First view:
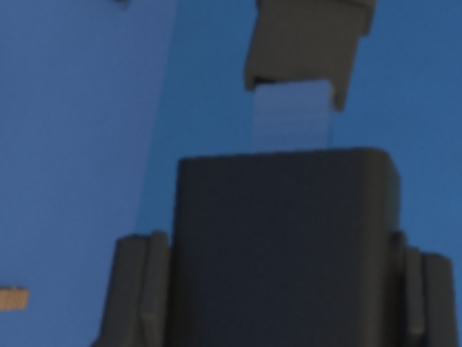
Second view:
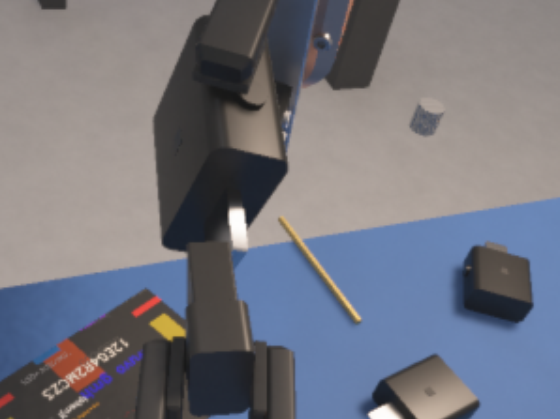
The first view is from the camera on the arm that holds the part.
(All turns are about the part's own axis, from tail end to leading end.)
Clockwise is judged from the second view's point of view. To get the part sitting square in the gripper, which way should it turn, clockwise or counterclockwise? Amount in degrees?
counterclockwise, 19.0 degrees
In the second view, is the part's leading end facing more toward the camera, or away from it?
toward
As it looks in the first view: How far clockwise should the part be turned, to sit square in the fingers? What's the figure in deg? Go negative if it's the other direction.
19.0
